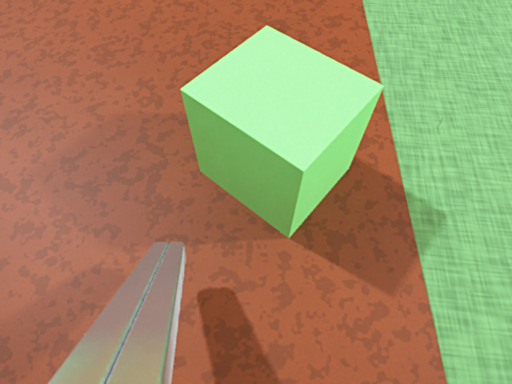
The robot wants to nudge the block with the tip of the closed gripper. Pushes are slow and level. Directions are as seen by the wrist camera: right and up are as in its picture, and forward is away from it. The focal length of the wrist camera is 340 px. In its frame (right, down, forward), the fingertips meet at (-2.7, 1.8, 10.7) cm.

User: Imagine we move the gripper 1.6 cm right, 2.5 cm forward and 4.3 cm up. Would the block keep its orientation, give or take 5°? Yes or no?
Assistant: No

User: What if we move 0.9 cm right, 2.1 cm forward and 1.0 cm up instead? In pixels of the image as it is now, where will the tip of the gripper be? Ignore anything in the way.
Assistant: (208, 213)
